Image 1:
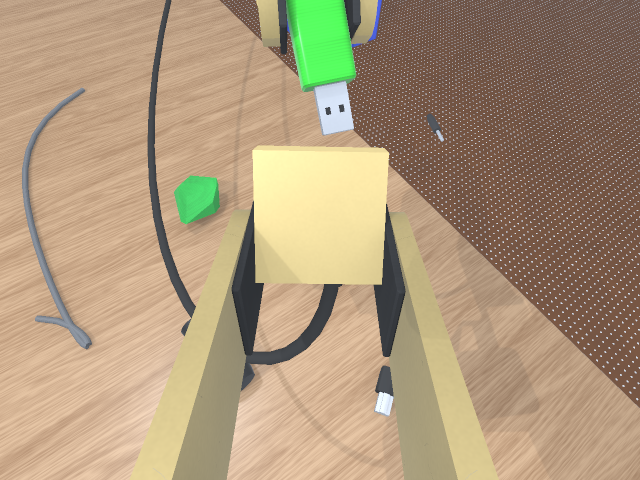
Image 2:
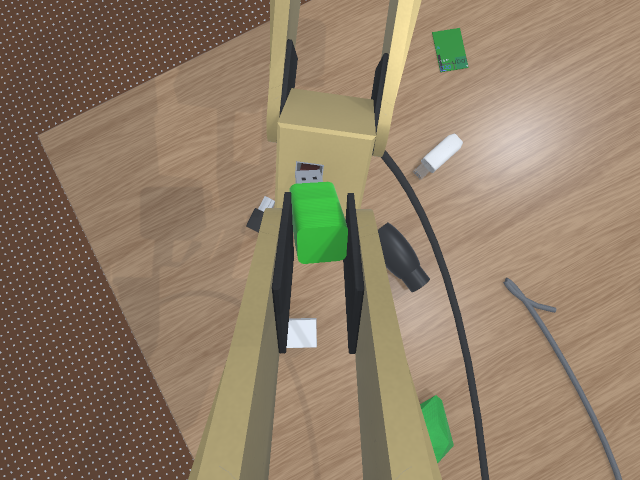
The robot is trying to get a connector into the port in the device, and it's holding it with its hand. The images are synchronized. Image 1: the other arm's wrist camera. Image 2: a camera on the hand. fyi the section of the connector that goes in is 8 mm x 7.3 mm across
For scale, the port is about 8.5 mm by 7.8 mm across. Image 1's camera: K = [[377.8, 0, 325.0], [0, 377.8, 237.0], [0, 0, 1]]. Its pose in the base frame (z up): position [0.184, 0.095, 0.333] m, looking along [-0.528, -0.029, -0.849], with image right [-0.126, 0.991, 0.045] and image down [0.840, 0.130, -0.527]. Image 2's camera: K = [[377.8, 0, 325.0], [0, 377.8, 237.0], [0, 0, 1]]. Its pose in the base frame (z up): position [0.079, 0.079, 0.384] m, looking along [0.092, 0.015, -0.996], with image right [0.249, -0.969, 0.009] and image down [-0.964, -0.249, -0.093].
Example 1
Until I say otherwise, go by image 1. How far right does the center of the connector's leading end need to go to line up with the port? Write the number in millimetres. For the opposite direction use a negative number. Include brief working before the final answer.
Tip at (337, 132), port at (336, 147)
Gap along the axis ≈ 3.9 mm
Pushed straight in, it lands at (336, 147)
Its miss has a component of 0.5 px right
Scale that way ≈ 3.71 px/mm
Offset = 0.5 / 3.71 = 0.1 mm
So: -0.1
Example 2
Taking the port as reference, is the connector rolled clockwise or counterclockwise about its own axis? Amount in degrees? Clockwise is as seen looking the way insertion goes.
counterclockwise, 5°
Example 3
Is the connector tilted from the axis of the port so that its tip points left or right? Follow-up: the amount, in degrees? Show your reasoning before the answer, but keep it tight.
Tip at (337, 132)
30 mm back along its center line: (314, 8)
If it were straight, that would be at (340, 7)
The difference has a component of 25.9 px left
At about 4.04 px/mm, that's 25.9 / 4.04 = 6.4 mm
Its back end leans asin(6.4 / 30) = 12° that way, so its tip points right
So: right, 12°
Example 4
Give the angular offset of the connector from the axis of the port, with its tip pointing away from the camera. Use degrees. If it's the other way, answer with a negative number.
4
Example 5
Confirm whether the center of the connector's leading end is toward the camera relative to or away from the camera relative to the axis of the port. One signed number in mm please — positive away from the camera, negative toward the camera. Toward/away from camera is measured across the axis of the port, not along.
-0.1
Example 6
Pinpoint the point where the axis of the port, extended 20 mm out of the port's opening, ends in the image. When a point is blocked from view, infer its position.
(338, 67)
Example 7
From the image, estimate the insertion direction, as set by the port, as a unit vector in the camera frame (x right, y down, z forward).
[-0.02, 0.97, 0.22]
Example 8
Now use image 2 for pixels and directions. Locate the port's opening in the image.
(308, 174)
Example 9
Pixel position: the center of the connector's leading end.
(307, 179)
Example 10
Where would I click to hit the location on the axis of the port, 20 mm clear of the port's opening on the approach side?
(302, 208)
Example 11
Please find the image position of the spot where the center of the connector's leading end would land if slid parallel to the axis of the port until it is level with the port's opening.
(308, 173)
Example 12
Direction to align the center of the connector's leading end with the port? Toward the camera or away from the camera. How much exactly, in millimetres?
away, 0.1 mm
